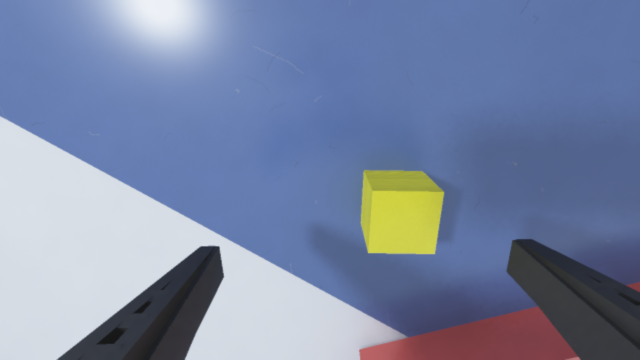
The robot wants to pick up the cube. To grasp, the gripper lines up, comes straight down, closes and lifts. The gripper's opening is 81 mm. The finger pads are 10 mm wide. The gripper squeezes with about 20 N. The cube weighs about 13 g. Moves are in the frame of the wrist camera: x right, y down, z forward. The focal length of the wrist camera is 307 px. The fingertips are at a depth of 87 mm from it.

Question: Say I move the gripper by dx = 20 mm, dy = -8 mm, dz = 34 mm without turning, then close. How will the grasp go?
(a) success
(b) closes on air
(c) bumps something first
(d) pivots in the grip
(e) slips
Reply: a

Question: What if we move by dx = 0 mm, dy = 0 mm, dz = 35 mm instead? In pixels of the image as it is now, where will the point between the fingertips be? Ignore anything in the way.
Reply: (351, 235)

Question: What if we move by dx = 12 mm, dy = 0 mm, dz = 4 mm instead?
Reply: (403, 254)
